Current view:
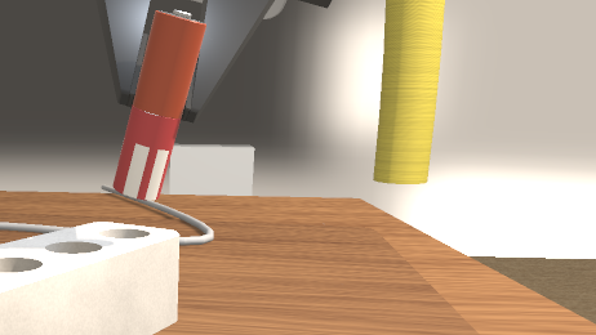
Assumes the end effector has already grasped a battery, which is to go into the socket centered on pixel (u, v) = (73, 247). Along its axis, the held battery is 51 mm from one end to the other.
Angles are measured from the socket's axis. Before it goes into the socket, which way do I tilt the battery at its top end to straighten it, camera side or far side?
Far side
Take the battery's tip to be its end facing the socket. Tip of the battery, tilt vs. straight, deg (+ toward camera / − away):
-9°
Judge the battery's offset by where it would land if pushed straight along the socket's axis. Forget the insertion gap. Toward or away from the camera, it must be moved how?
Toward the camera
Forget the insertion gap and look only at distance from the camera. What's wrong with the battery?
Too far from the camera.
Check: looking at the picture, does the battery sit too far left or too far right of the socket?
Too far right
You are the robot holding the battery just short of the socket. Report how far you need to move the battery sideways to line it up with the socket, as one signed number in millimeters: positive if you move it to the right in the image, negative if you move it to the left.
-18.3 mm
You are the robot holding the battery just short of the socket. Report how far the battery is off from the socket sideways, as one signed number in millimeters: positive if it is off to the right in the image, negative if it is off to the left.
+18.3 mm
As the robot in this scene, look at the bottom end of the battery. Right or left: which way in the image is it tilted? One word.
left
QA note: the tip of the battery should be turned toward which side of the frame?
Right
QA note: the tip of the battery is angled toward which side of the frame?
Left
